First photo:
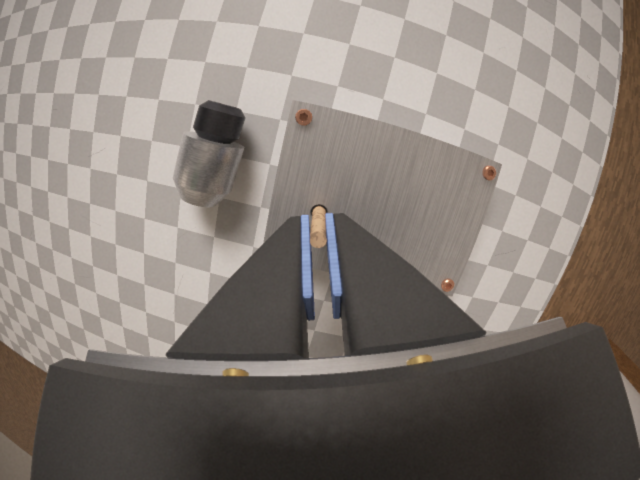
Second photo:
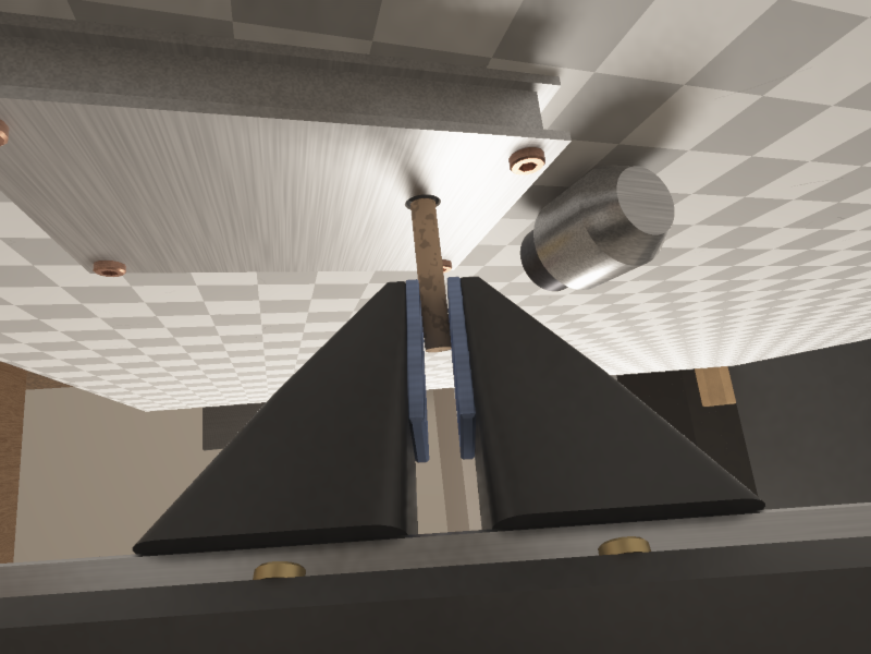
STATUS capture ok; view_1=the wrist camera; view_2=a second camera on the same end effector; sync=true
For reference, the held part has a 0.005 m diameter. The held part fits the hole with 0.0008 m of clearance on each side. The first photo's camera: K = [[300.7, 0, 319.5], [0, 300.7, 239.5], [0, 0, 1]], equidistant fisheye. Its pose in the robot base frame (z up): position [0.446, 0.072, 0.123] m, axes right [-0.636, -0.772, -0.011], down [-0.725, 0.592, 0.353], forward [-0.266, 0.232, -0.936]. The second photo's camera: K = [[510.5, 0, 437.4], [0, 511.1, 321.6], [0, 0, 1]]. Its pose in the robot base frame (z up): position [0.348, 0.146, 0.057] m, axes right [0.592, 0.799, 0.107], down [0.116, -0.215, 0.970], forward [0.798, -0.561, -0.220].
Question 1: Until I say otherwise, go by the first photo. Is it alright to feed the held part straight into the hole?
Yes. It's lined up and straight, so guide it straight in.
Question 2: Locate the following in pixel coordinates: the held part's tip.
(319, 212)
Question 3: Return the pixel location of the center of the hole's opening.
(319, 213)
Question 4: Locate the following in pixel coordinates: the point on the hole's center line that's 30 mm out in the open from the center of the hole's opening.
(317, 241)
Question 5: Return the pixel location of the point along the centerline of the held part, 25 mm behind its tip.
(318, 235)
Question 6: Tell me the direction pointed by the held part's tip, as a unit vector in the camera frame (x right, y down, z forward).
[0.01, -0.36, 0.93]
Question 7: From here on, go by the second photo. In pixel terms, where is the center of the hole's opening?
(422, 203)
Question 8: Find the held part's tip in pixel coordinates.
(422, 204)
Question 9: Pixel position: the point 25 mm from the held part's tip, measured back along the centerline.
(436, 328)
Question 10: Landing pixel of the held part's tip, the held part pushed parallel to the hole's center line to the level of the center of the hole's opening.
(422, 203)
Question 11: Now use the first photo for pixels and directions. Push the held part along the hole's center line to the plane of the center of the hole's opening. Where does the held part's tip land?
(319, 212)
